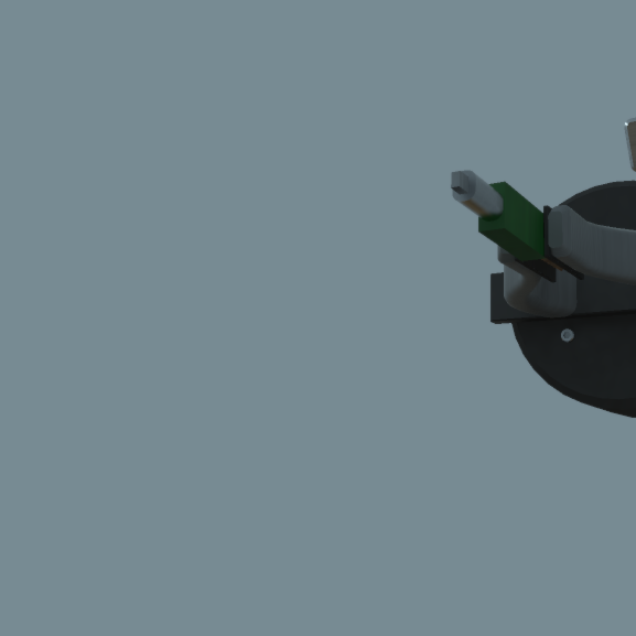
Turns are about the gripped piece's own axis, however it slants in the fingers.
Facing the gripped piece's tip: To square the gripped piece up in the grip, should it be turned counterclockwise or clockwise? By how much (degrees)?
0.0 degrees
